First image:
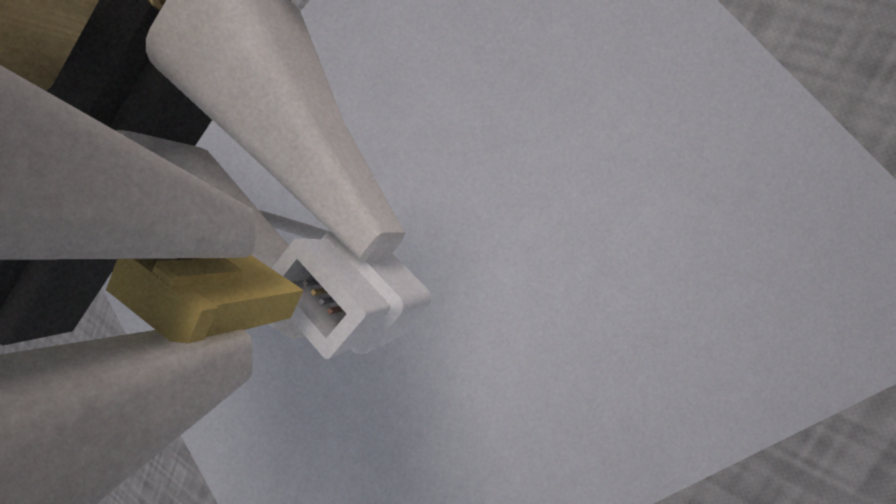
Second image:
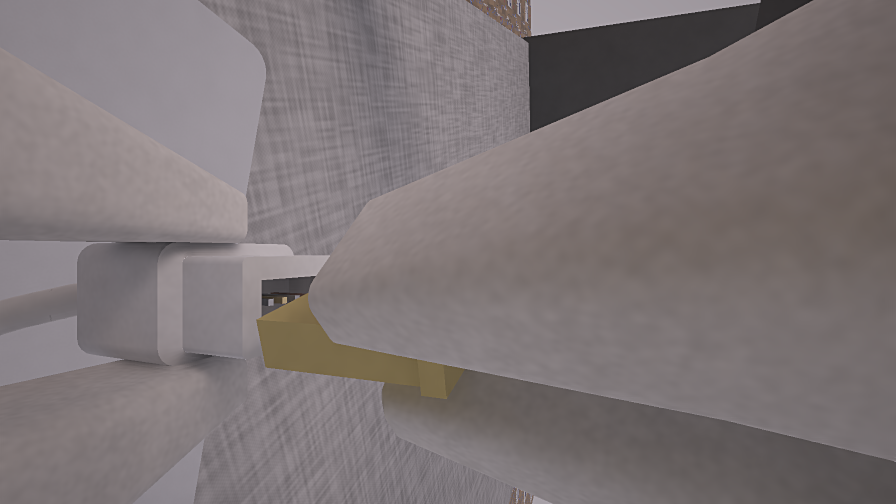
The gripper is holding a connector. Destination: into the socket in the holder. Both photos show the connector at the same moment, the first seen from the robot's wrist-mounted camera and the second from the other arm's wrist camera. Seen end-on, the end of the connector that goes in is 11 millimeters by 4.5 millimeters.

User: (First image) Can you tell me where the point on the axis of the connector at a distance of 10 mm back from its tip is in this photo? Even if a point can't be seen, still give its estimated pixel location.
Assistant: (211, 291)
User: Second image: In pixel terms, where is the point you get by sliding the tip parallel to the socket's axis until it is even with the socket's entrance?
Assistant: (270, 317)
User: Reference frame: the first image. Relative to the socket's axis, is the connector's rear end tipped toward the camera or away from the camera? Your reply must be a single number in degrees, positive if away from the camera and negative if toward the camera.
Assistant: -0.5
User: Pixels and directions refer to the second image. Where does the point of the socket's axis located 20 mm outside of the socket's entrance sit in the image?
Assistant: (471, 308)
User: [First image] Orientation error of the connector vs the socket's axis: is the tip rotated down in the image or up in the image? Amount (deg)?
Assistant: Up, 1.0°
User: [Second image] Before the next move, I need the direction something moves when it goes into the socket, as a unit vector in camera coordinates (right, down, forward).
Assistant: [-0.93, 0.00, 0.37]
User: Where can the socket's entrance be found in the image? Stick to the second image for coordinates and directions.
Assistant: (301, 299)
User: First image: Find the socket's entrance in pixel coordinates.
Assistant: (311, 298)
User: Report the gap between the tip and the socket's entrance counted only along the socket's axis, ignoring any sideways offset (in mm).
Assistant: 4 mm
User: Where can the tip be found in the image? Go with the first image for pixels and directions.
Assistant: (269, 284)
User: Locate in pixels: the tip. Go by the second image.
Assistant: (299, 319)
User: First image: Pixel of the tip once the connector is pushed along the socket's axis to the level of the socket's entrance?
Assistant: (287, 282)
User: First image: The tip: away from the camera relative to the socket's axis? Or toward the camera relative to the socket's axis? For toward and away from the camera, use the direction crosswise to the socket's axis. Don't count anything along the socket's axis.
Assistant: Away
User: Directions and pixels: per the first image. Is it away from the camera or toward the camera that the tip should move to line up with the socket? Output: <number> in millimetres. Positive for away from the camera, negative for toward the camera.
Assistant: -4
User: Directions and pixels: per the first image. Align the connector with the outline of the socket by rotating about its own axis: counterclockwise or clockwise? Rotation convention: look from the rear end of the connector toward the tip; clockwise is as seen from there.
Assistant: Clockwise
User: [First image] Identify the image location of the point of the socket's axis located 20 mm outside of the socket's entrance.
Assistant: (192, 318)
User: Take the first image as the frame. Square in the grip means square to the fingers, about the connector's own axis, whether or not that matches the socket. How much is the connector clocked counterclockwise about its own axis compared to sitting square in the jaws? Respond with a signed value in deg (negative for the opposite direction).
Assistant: -27.9
